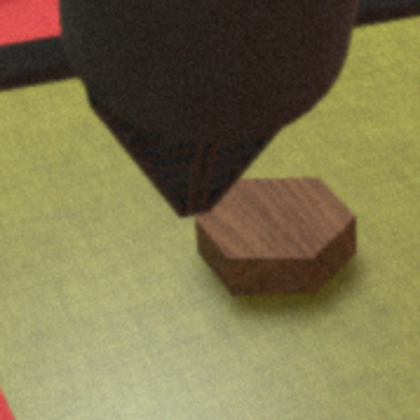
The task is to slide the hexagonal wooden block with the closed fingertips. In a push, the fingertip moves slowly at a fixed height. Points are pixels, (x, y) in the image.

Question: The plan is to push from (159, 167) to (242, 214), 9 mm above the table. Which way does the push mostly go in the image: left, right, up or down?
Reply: right

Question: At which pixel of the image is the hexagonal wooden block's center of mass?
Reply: (276, 234)

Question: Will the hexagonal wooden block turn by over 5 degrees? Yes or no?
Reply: No
